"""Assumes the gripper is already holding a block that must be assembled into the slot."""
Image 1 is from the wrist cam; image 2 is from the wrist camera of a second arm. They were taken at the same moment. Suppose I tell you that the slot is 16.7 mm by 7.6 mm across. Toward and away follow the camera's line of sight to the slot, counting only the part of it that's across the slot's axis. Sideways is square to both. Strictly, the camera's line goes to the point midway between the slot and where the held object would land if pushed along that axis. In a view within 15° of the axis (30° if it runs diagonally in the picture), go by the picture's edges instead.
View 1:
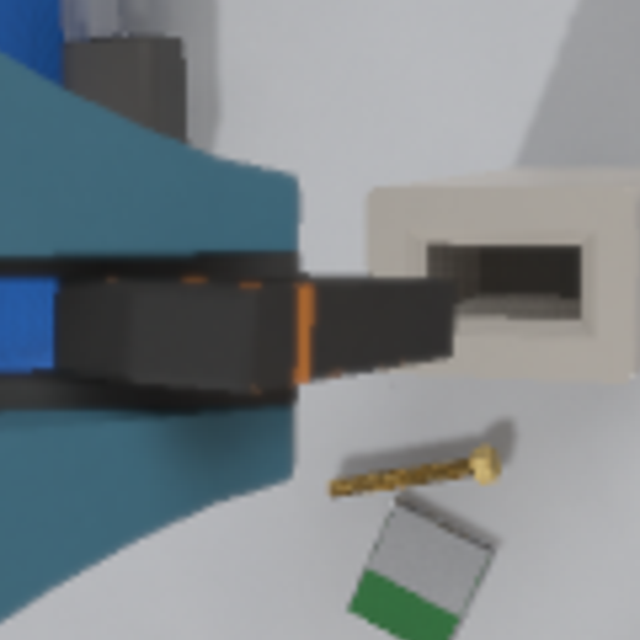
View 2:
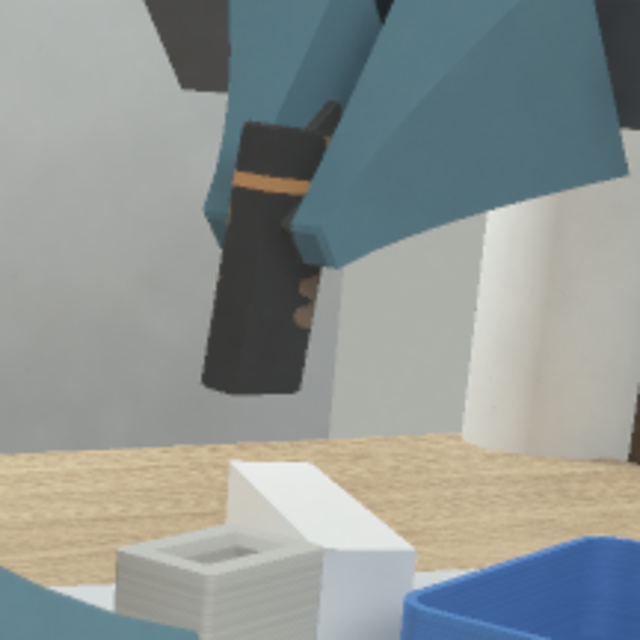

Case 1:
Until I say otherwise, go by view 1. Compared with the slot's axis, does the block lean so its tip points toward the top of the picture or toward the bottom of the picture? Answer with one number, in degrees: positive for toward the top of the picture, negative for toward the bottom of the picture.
-5
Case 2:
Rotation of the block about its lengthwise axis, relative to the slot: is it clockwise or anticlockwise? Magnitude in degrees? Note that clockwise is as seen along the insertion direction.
1° clockwise
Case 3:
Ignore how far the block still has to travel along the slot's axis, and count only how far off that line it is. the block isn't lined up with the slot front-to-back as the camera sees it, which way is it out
back, away from the camera
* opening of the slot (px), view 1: [498, 283]
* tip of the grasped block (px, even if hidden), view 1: [373, 314]
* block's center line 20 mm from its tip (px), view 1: [272, 323]
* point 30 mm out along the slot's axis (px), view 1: [400, 320]
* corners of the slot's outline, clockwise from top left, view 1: [420, 244], [577, 247], [577, 322], [421, 318]
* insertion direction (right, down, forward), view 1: [0.44, -0.05, 0.90]
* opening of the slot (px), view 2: [222, 547]
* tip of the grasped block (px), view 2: [250, 390]
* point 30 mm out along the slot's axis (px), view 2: [235, 353]
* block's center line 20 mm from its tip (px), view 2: [273, 258]
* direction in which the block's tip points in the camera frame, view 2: [-0.14, 0.94, 0.30]
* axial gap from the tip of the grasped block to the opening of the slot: 24 mm
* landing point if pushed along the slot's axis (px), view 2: [239, 543]
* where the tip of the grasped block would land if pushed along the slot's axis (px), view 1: [454, 285]
